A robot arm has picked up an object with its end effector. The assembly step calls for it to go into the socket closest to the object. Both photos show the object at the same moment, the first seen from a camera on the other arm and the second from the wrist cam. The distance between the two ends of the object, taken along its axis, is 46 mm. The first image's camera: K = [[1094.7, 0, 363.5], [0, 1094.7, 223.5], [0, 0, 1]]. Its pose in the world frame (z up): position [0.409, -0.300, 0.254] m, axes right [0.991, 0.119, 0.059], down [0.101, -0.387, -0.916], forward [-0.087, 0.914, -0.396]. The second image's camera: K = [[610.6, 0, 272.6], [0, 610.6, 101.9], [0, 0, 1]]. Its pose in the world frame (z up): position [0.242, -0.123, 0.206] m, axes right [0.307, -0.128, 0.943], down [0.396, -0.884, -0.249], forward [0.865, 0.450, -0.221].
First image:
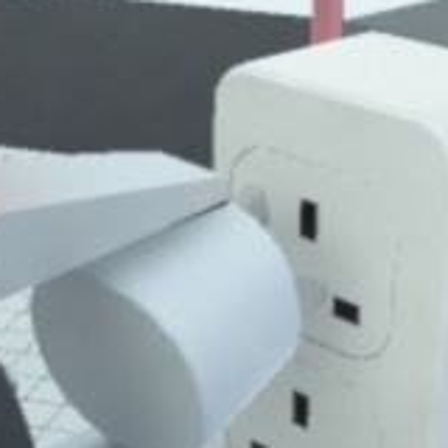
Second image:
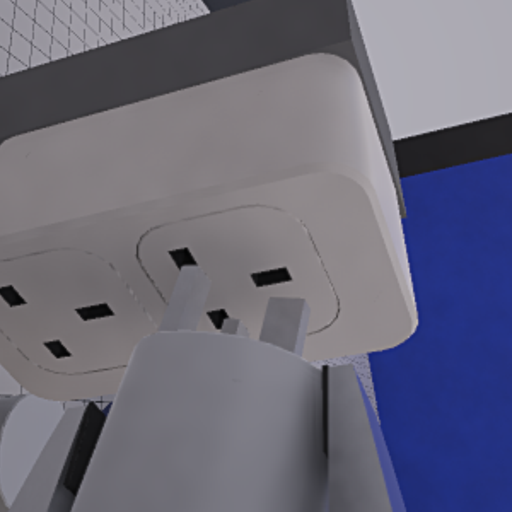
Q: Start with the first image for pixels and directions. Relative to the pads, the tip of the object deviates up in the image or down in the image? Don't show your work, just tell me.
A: Up
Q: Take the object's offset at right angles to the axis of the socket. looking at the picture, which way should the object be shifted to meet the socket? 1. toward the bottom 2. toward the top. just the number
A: 1
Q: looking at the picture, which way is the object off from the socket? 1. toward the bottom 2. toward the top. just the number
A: 2
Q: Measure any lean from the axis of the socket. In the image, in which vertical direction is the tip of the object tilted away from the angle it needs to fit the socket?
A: Up
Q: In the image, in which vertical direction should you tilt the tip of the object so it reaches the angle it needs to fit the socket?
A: Down
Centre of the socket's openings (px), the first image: (307, 253)
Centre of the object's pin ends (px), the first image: (265, 233)
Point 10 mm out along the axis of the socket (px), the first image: (275, 268)
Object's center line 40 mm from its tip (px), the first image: (137, 351)
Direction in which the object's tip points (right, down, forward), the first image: [0.50, -0.52, 0.69]
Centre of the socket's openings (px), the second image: (240, 283)
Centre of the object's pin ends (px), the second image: (257, 300)
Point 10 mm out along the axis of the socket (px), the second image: (236, 320)
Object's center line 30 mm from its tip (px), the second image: (218, 453)
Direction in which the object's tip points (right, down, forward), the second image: [0.22, -0.69, 0.69]
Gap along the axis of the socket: 0.0090 m
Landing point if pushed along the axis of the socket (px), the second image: (260, 267)
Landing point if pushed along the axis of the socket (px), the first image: (294, 220)
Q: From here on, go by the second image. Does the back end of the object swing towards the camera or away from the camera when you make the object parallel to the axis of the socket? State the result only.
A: Towards
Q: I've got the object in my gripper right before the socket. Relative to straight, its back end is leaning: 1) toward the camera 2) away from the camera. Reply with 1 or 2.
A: 2
